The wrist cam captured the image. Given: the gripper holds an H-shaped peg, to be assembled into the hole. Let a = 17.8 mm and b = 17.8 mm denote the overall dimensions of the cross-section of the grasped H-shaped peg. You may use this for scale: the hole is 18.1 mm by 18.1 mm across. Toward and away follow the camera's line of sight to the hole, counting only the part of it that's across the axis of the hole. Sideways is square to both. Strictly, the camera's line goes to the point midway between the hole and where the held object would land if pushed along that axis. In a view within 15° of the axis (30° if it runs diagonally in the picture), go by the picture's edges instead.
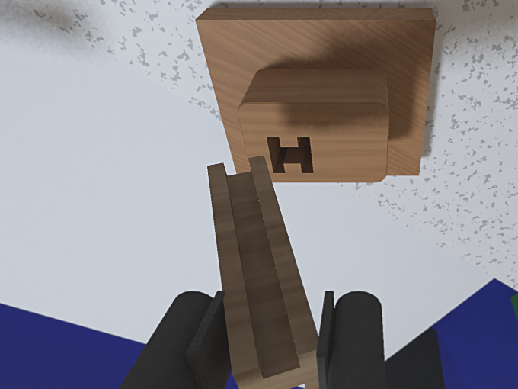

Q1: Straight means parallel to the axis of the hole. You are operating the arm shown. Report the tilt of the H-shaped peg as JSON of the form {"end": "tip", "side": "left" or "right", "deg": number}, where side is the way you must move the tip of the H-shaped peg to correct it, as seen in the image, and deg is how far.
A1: {"end": "tip", "side": "right", "deg": 18}
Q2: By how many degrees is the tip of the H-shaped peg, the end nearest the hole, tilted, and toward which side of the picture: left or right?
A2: 18° to the left
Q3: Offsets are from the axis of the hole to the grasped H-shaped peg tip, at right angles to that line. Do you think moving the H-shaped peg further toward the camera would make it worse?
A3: Yes
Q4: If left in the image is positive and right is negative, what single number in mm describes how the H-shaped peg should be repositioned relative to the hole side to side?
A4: -14 mm
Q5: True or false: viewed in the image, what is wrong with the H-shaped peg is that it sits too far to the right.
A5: False
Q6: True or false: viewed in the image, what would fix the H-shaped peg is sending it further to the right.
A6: True
